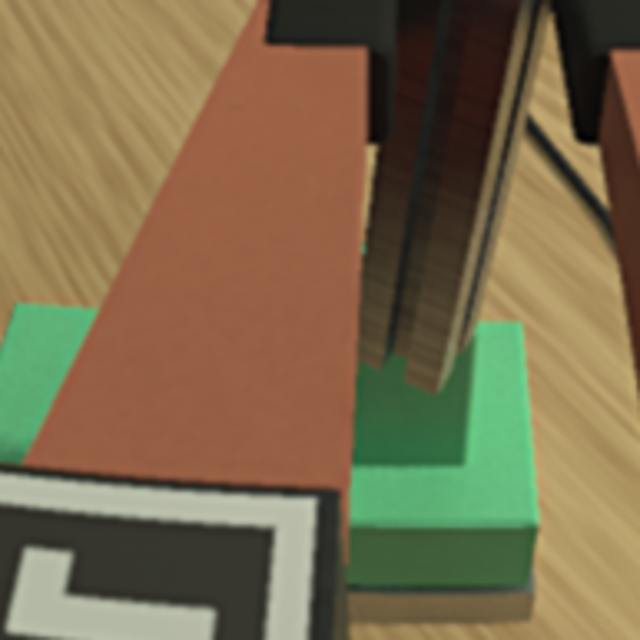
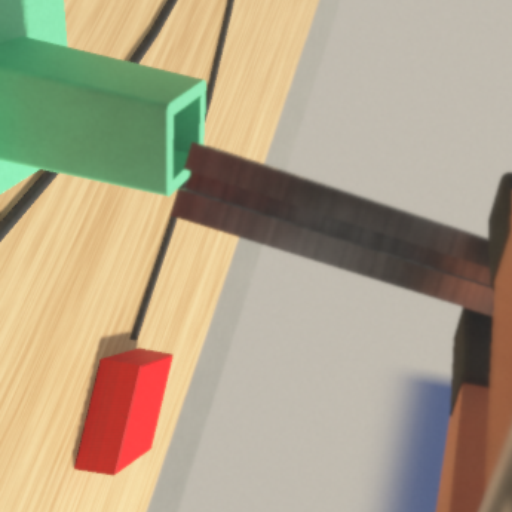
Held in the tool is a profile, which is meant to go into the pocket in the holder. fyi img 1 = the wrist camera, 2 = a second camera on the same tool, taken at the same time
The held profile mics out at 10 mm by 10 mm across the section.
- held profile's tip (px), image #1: (413,343)
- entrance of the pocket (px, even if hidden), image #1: (414,288)
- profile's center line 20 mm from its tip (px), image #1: (438,212)
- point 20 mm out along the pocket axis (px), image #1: (417,161)
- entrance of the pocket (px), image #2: (187,136)
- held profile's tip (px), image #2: (193,179)
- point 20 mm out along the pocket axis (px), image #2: (316,166)
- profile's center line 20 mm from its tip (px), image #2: (335,225)
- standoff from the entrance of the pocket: 0.6 cm
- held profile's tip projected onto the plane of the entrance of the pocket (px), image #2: (147,169)
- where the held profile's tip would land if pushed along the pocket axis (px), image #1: (412,378)
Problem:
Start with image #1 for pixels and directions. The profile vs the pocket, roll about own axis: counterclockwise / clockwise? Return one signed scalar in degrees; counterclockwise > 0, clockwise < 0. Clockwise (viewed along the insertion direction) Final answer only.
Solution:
-25
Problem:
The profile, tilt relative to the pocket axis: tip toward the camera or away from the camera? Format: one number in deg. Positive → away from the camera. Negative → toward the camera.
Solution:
+1
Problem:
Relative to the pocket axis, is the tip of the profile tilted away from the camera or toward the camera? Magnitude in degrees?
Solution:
1° away
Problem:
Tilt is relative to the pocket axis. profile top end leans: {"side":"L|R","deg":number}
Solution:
{"side":"R","deg":6}
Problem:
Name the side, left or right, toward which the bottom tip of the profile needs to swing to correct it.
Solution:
right
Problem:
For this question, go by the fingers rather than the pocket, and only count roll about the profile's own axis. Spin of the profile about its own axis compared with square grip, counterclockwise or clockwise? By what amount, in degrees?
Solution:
25° clockwise
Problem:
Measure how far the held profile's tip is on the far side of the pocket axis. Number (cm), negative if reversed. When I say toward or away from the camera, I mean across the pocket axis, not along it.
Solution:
-1.4
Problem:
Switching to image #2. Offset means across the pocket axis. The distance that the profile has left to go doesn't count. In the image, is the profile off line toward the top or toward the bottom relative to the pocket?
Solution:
Toward the bottom
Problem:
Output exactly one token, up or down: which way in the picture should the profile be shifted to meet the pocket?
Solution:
up
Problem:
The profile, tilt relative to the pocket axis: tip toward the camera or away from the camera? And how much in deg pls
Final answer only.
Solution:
1° toward
